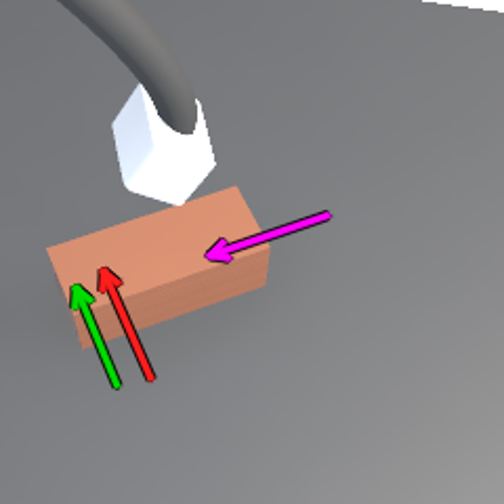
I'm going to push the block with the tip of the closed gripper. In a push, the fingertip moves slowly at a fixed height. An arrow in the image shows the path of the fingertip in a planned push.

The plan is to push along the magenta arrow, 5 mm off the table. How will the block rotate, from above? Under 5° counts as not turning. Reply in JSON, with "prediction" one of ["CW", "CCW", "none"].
{"prediction": "none"}
